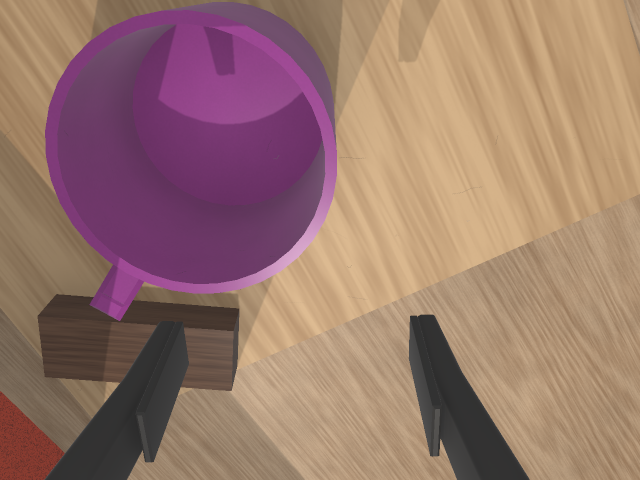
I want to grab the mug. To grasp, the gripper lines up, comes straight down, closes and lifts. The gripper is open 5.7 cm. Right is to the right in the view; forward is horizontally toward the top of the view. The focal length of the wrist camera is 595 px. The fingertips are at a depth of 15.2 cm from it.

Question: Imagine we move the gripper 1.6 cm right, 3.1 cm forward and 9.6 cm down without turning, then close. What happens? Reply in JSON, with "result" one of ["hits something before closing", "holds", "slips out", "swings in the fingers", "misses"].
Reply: {"result": "holds"}

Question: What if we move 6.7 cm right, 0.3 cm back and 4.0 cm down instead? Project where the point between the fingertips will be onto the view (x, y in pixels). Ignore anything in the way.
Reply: (512, 280)

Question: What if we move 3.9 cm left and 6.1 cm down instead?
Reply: (192, 243)
